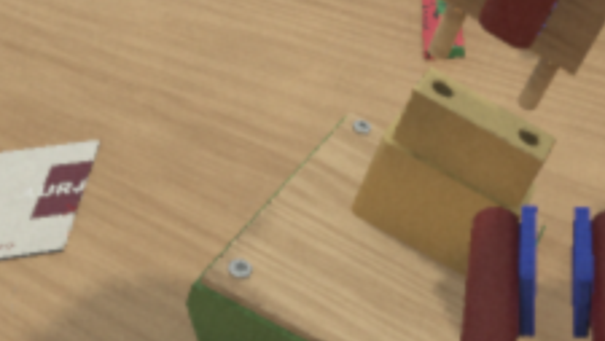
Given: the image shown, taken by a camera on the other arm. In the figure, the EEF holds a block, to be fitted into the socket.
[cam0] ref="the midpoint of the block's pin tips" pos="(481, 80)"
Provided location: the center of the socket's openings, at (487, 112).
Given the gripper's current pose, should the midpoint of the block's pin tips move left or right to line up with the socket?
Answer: Right
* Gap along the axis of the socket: 7.6 mm
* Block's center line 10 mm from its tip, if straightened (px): (499, 44)
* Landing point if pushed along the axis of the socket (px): (468, 105)
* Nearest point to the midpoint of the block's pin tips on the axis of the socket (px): (500, 87)
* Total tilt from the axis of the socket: 0 degrees
